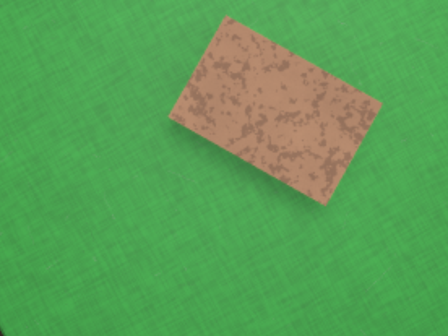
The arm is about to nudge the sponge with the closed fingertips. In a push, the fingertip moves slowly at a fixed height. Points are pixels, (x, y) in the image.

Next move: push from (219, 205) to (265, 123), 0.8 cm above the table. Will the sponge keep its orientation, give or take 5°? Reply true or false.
true

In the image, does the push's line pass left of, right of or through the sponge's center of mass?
Through it

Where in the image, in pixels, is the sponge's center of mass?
(274, 110)
